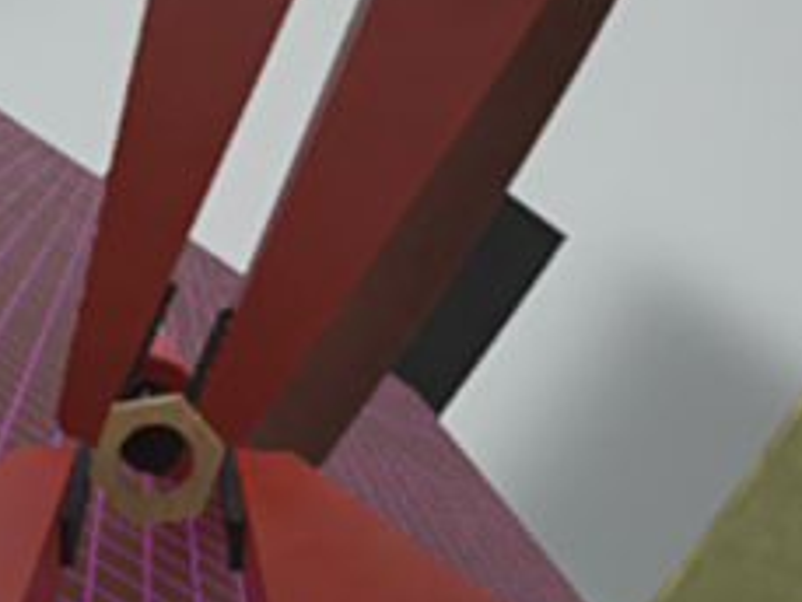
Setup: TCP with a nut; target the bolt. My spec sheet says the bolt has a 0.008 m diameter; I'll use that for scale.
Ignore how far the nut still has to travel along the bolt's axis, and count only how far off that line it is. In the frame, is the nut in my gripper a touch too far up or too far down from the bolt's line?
down
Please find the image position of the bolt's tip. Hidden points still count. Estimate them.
(151, 441)
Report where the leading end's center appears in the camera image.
(156, 455)
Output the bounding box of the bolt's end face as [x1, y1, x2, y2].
[117, 407, 185, 474]
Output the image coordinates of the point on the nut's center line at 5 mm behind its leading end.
(156, 461)
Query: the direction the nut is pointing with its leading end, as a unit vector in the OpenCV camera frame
[0.01, 0.05, 1.00]
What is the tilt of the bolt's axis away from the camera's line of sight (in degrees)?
9.3 degrees
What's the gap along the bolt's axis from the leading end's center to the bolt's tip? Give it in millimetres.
Can't tell exactly when looking along the axis: about 0 to 11 mm. A side view would help.
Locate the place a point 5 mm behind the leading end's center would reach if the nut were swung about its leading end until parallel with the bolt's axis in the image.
(158, 463)
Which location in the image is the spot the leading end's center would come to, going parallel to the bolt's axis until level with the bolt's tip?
(156, 453)
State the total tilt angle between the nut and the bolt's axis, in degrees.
4.1 degrees
